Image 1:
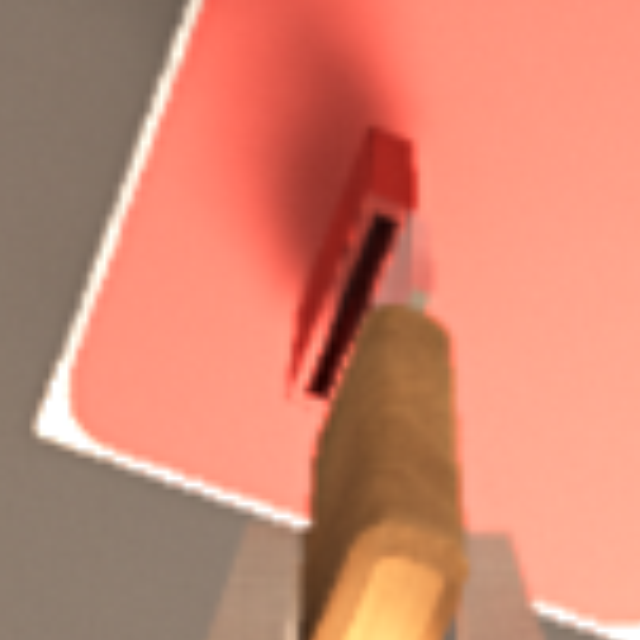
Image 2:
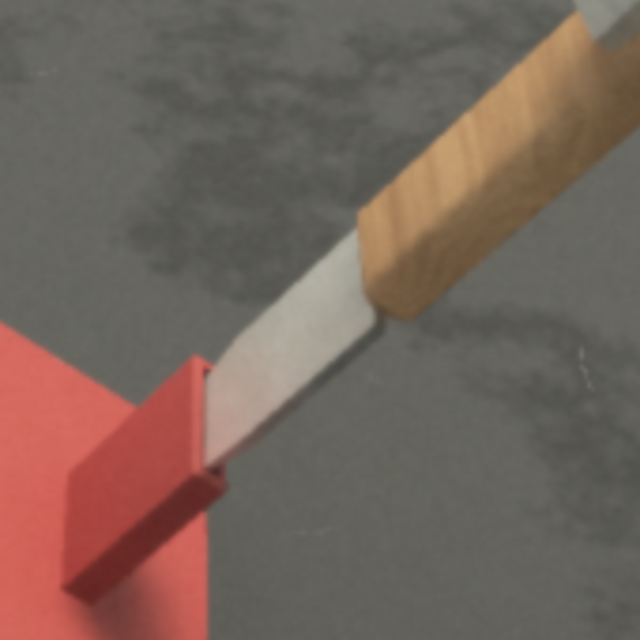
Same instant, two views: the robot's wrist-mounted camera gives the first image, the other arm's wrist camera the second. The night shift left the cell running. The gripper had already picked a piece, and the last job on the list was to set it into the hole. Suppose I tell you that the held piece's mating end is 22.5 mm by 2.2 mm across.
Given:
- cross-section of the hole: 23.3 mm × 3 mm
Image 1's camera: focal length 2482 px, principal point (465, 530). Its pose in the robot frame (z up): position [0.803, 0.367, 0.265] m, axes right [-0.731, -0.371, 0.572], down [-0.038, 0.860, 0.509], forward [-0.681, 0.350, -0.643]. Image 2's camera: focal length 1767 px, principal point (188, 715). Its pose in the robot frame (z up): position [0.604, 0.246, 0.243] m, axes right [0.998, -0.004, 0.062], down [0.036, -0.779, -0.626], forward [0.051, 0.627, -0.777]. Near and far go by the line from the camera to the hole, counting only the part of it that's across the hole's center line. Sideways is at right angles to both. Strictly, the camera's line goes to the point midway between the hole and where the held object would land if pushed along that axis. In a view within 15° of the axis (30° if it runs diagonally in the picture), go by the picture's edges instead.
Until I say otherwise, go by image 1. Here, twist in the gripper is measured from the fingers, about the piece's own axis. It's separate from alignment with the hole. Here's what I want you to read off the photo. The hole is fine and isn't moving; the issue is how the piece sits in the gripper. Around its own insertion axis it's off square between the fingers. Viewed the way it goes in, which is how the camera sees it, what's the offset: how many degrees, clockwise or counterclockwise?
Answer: 20 degrees clockwise

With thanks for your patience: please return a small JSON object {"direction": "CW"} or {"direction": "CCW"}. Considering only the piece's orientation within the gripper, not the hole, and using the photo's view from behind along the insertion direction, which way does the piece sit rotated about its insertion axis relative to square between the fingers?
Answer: {"direction": "CW"}

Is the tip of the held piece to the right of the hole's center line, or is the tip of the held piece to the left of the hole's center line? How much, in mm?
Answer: right, 3.7 mm

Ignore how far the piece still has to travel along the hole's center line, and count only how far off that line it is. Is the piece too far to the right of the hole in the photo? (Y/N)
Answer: Y

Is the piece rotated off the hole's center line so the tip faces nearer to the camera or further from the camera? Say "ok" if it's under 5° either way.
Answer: ok

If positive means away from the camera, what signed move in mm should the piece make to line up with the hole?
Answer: +3.2 mm

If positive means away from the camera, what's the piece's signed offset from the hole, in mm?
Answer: -3.2 mm
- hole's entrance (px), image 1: (351, 308)
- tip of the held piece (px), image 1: (384, 288)
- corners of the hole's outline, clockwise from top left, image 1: (375, 211), (400, 221), (327, 402), (303, 393)
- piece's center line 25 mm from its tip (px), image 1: (383, 359)
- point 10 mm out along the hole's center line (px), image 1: (349, 336)
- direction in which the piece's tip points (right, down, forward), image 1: [-0.03, -0.39, 0.92]
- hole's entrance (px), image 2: (211, 420)
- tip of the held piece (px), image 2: (208, 423)
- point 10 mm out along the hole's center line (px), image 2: (255, 381)
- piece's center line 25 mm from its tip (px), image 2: (323, 320)
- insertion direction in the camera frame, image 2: [-0.64, 0.48, 0.60]
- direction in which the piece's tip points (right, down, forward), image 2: [-0.64, 0.48, 0.60]
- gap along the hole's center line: 2.1 mm
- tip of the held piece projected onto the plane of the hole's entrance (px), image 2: (199, 431)
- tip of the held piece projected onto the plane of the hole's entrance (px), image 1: (384, 283)
